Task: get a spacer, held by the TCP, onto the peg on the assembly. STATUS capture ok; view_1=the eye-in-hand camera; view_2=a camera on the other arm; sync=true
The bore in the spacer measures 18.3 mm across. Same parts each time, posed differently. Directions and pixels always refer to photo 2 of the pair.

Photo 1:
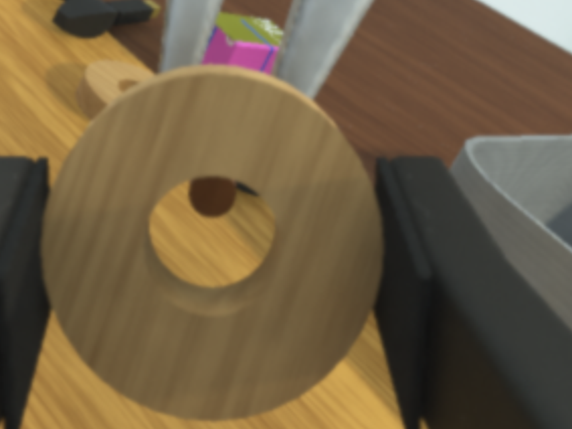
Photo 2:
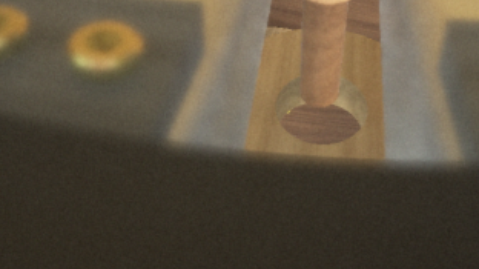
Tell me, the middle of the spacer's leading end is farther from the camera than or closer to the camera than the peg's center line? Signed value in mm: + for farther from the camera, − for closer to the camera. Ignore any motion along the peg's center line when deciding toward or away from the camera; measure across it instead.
+2.0
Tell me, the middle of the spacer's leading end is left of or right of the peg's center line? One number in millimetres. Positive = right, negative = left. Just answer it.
+0.7
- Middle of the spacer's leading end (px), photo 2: (321, 107)

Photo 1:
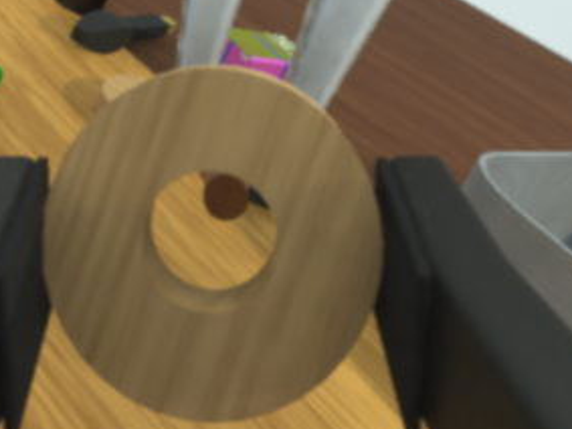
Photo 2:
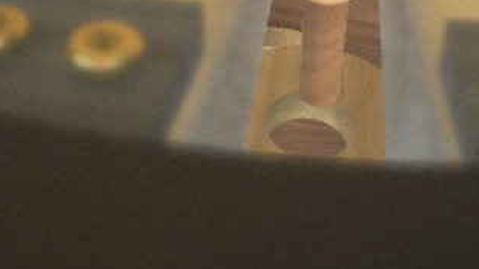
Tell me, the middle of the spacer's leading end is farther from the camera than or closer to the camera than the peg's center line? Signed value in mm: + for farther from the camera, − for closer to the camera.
+1.3
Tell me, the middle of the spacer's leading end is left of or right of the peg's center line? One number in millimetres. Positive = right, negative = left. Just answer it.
-1.3
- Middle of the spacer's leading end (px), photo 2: (310, 122)

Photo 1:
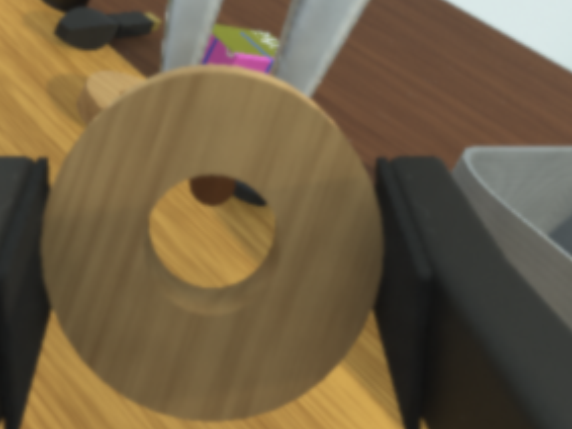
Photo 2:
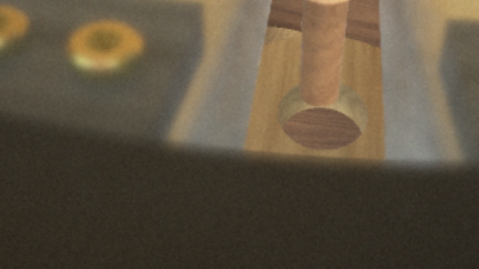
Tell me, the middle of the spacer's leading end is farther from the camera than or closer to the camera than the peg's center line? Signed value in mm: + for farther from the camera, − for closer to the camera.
+3.1
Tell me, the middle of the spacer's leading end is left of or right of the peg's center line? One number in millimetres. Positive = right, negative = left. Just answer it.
+1.1
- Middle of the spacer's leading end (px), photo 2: (322, 113)
